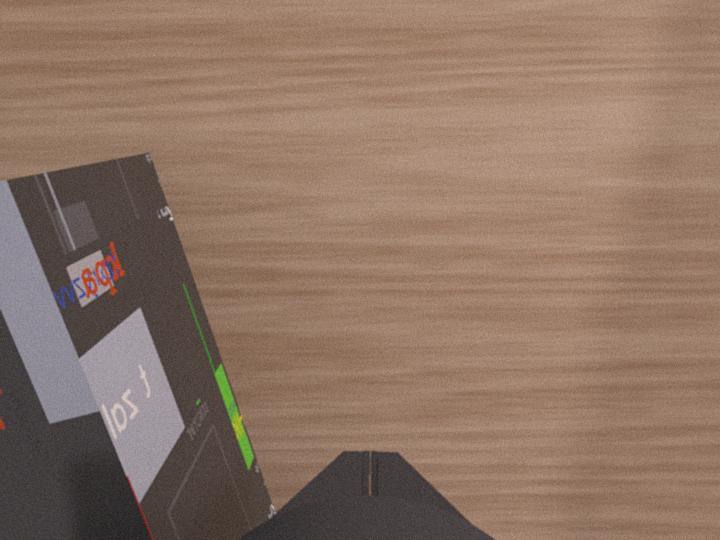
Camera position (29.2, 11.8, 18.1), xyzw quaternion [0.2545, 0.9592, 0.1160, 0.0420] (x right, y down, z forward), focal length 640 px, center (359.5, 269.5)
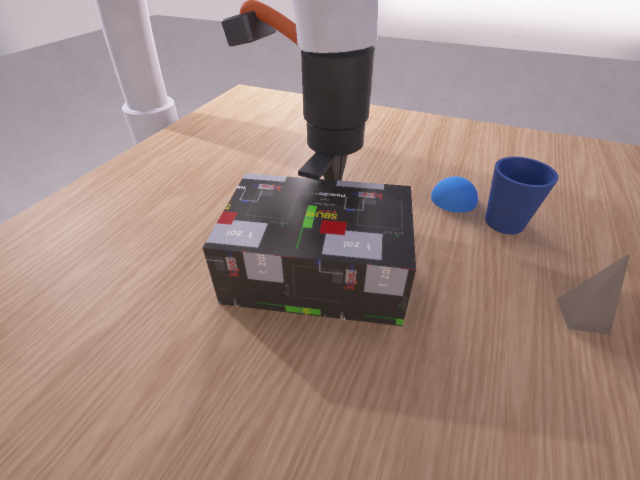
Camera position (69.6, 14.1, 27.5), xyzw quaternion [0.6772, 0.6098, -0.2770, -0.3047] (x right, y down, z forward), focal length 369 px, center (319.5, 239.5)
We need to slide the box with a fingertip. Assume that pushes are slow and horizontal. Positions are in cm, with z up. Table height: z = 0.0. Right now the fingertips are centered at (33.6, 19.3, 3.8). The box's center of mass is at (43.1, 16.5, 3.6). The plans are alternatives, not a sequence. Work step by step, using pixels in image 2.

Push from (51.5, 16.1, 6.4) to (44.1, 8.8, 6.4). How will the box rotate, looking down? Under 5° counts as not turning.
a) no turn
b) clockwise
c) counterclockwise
Center of mass: (317, 243)
Path: (323, 292) to (231, 234)
Looking along the push, its line passes 6.2 cm left of the center of mass.
Pushing on the left turns it clockwise.
Answer: b

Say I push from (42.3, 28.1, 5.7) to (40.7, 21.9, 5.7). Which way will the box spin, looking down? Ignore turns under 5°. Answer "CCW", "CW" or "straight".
Center of mass: (317, 243)
Path: (435, 213) to (369, 208)
Looking along the push, its line passes 3.7 cm right of the center of mass.
Pushing on the right turns it counterclockwise.
Answer: CCW
